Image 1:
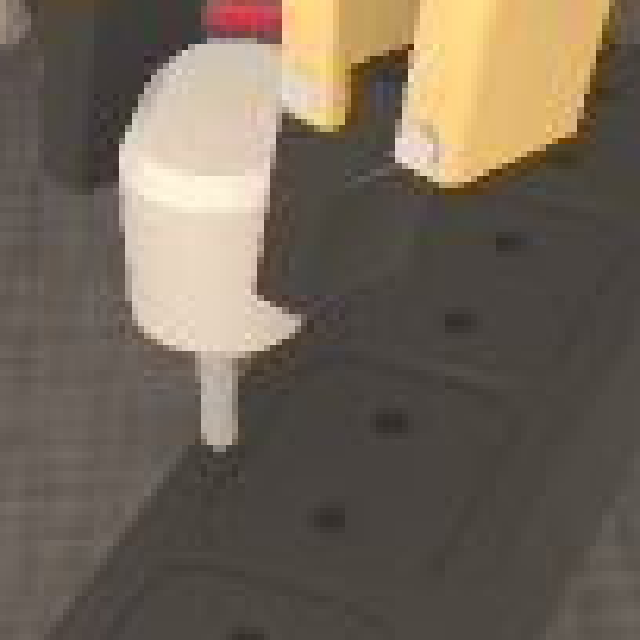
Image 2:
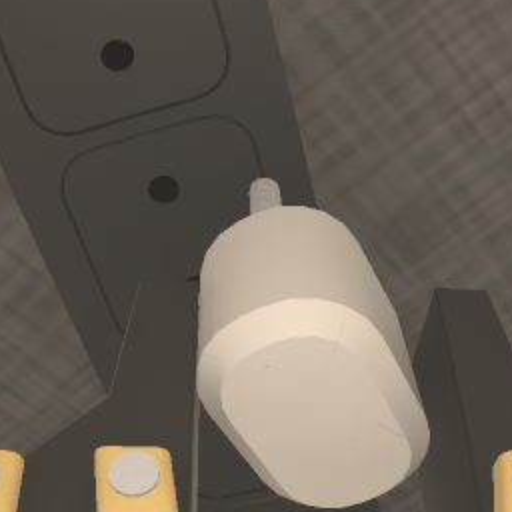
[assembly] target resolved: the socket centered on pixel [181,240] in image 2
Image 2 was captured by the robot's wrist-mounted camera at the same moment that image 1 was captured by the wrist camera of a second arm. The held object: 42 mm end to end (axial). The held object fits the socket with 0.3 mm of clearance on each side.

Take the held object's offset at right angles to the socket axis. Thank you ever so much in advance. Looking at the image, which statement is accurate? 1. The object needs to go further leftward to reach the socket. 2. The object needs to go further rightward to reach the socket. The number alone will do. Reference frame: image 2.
1

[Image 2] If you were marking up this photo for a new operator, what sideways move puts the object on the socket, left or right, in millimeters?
Left, 18 mm

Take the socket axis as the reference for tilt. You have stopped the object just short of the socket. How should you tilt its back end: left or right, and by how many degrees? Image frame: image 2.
Right, 3°

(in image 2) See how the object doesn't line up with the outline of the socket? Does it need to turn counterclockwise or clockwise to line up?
clockwise

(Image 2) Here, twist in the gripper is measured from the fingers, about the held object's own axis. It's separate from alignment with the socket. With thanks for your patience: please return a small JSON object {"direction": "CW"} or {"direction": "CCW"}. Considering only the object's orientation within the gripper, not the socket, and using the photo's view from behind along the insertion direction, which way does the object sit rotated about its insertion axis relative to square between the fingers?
{"direction": "CCW"}

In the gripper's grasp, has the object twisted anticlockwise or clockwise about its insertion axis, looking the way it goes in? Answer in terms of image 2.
Anticlockwise

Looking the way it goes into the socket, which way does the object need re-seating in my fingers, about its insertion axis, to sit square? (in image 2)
Clockwise

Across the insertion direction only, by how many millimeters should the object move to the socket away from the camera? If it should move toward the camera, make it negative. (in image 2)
+2 mm
